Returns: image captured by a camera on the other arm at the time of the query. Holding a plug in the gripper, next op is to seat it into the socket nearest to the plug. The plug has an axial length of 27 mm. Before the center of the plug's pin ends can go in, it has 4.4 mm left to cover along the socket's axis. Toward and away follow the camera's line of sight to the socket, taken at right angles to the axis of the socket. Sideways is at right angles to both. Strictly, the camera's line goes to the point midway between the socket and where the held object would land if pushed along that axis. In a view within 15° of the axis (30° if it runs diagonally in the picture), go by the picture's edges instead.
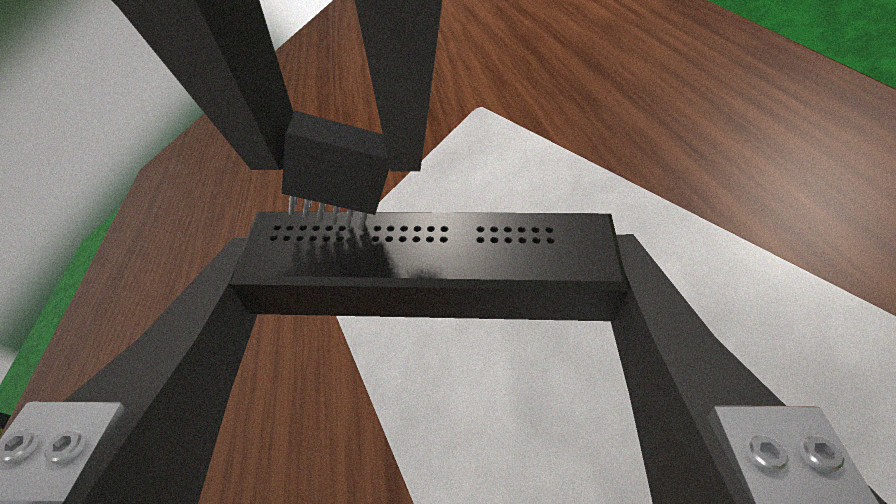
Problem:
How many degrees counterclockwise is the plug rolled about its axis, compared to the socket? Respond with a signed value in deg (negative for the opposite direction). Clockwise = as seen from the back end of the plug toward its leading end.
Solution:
1
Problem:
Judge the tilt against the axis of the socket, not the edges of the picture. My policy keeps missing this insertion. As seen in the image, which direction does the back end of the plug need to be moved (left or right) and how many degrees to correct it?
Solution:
Left, 18 degrees
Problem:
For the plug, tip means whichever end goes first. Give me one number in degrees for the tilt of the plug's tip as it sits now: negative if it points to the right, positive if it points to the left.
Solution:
+18°
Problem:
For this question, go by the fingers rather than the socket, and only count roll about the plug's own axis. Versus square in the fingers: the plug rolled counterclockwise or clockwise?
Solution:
counterclockwise
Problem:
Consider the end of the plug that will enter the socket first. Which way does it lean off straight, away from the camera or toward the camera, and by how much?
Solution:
Away from the camera, 9°
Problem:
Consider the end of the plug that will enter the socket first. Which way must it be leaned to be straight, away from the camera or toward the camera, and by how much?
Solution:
Toward the camera, 9°
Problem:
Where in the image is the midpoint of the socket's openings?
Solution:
(308,232)
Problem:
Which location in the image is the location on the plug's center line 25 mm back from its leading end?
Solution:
(341,142)
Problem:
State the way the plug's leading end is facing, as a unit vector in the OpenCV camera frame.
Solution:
[-0.31, 0.58, 0.75]
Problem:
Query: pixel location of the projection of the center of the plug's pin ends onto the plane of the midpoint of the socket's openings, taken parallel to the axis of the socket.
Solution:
(331,227)
